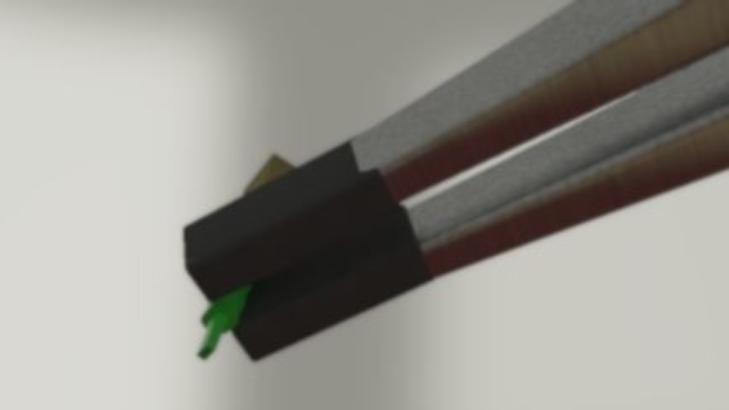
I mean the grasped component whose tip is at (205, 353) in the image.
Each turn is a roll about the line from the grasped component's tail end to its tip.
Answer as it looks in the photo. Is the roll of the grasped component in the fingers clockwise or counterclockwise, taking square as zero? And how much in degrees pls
counterclockwise, 32°
